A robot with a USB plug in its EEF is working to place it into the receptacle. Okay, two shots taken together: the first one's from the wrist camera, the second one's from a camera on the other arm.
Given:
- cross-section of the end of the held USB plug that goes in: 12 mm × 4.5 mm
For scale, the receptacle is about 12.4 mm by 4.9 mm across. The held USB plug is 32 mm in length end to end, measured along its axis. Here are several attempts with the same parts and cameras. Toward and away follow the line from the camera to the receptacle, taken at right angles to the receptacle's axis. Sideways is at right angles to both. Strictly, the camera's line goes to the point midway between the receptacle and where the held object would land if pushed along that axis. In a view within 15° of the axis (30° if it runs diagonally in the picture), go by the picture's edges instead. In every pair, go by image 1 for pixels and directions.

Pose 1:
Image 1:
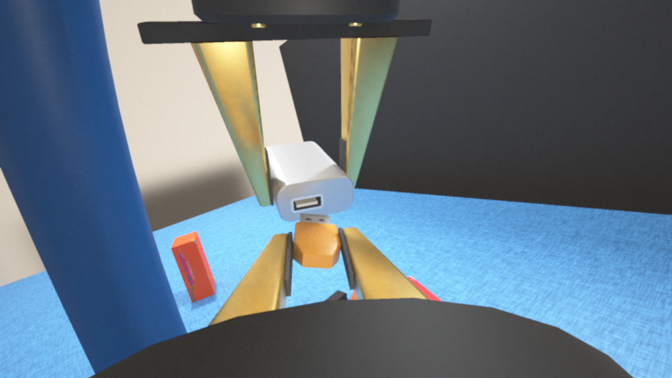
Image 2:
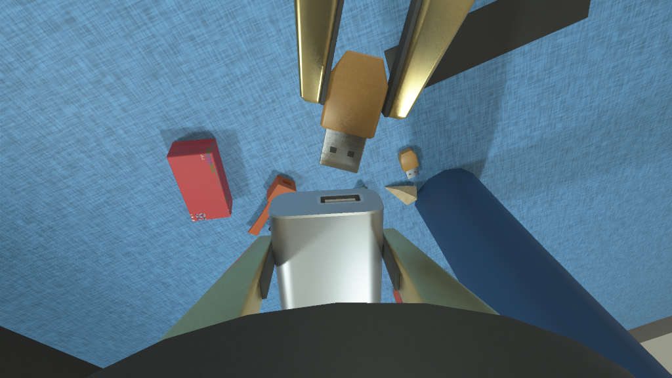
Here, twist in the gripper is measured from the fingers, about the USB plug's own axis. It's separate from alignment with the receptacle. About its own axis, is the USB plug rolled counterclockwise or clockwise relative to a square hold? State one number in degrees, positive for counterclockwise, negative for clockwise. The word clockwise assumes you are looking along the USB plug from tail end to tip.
-10
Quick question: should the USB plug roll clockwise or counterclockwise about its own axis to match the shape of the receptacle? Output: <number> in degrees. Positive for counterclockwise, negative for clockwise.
10
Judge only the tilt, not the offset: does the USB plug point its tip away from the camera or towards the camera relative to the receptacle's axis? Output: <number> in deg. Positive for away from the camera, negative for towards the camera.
12
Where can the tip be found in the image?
[314, 219]

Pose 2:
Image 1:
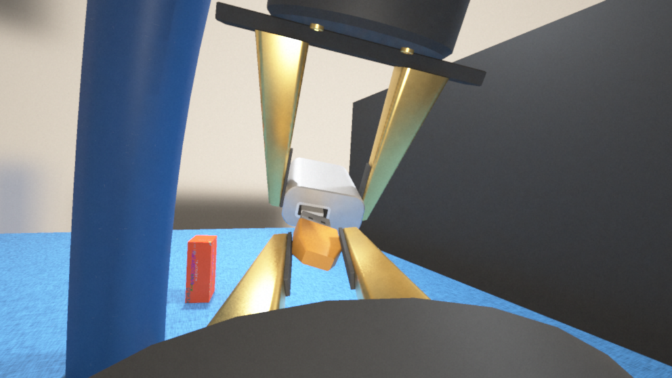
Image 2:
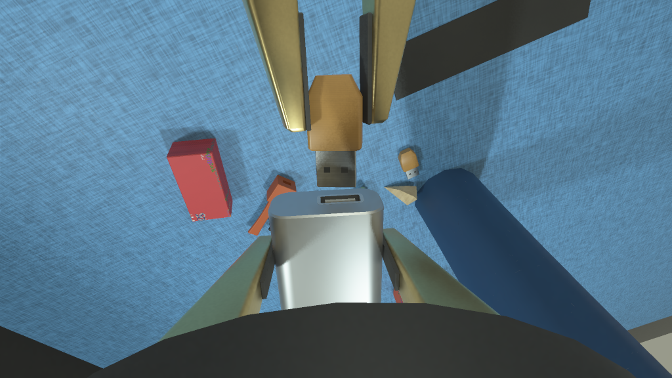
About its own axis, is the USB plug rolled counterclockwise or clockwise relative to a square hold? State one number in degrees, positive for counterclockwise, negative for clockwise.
-25
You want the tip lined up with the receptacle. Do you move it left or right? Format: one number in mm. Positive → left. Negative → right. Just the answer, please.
0.3
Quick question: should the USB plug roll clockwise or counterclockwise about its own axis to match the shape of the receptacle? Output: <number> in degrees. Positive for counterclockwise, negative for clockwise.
10
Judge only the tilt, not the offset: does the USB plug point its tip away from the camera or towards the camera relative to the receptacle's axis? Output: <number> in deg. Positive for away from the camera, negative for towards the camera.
0
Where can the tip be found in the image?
[314, 219]

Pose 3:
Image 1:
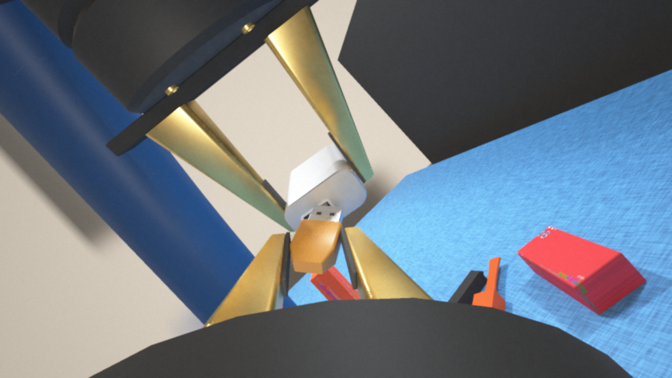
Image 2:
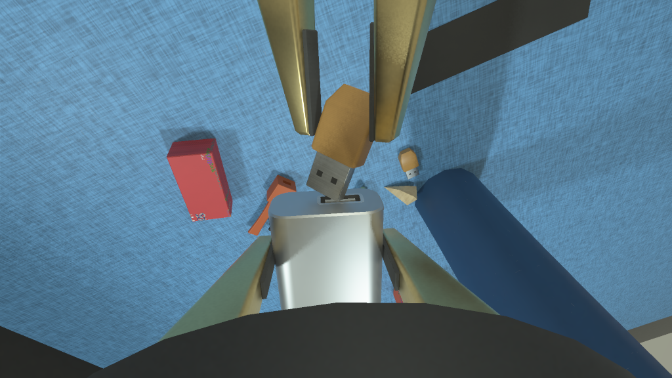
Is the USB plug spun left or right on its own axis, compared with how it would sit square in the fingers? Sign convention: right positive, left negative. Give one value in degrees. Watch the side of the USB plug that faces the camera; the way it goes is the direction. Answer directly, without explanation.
-2
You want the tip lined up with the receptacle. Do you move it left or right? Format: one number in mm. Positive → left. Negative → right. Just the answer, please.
4.6
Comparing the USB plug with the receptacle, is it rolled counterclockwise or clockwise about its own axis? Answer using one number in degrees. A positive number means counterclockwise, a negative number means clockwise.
-32
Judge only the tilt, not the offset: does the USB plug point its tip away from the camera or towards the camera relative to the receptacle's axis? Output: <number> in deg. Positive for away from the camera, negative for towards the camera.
-10
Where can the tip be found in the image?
[329, 210]
